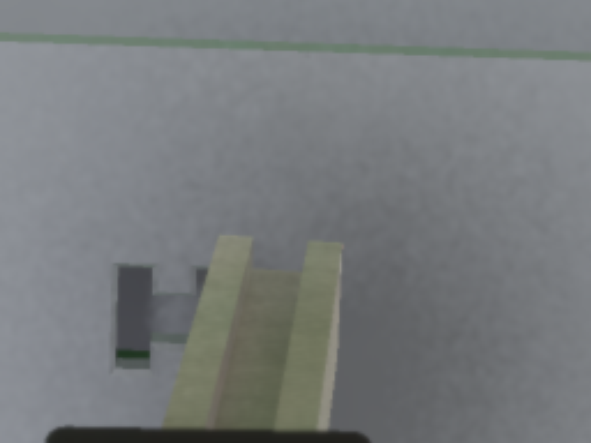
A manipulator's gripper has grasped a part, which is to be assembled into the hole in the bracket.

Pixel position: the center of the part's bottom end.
[278, 295]

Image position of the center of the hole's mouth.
[172, 322]

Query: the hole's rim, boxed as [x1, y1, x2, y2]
[115, 269, 231, 374]

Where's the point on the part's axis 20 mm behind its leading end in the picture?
[256, 405]

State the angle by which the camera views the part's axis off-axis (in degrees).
25 deg

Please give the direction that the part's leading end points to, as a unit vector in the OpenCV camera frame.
[0.12, -0.30, 0.94]

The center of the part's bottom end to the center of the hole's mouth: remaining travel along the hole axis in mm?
18.6 mm

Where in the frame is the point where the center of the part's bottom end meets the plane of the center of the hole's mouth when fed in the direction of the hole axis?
[269, 212]

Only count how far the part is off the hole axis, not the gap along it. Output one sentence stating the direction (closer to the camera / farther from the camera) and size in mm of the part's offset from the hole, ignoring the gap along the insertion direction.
The part is 11.2 mm closer to the camera.

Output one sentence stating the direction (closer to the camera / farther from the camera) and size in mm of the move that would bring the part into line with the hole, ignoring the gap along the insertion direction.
Move it 11.2 mm farther from the camera.

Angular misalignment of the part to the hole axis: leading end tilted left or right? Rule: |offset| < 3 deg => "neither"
Right

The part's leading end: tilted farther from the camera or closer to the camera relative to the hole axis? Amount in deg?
Farther, 1 deg
